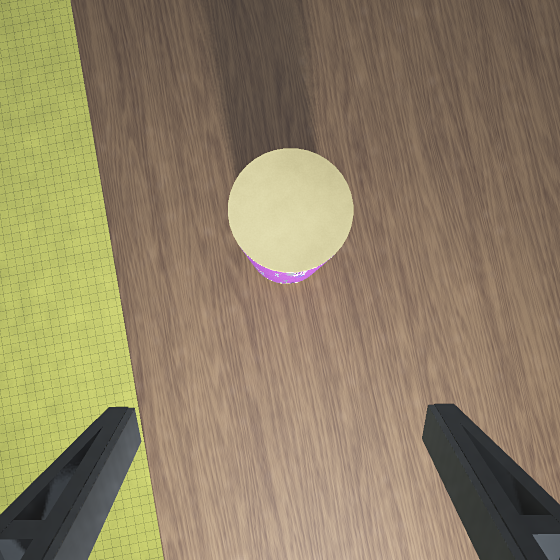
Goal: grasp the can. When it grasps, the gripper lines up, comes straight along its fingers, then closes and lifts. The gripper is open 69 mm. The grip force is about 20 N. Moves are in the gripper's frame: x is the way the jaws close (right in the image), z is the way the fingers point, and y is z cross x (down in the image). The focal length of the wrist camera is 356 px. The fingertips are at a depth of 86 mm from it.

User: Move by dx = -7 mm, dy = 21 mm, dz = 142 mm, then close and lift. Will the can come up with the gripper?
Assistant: No

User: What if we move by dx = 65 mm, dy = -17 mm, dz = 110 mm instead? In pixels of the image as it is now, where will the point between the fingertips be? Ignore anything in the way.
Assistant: [407, 236]

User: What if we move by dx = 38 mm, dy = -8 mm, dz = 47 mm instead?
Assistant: [386, 307]

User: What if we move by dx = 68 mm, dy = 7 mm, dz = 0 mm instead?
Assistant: [555, 442]

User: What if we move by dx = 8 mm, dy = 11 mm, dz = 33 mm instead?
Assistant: [303, 375]

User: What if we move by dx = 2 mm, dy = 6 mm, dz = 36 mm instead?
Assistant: [285, 358]

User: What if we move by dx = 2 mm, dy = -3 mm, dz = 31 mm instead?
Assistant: [285, 344]

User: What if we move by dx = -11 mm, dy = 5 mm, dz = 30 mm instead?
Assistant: [248, 366]

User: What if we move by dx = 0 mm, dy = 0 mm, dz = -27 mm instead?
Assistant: [284, 541]
